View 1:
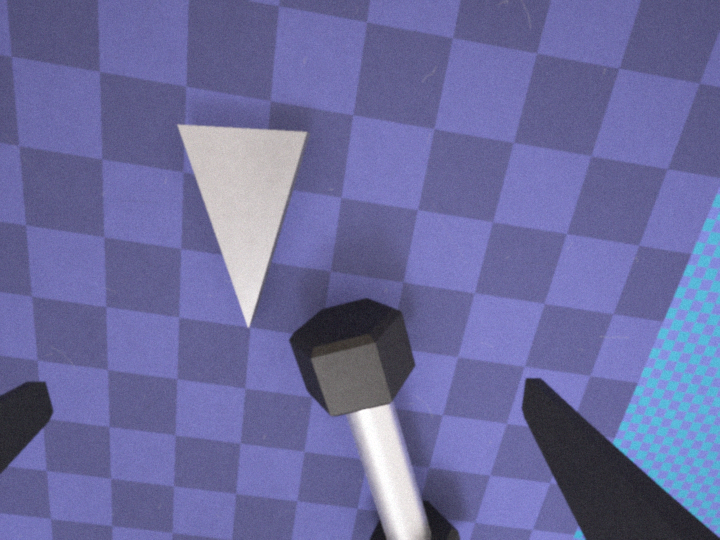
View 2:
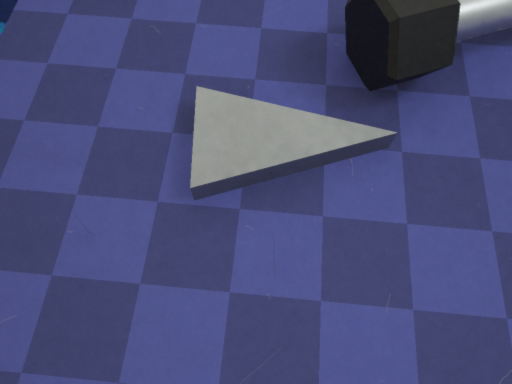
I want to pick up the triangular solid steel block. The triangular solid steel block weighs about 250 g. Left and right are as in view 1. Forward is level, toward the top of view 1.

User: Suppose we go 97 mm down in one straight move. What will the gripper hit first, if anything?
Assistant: Nothing
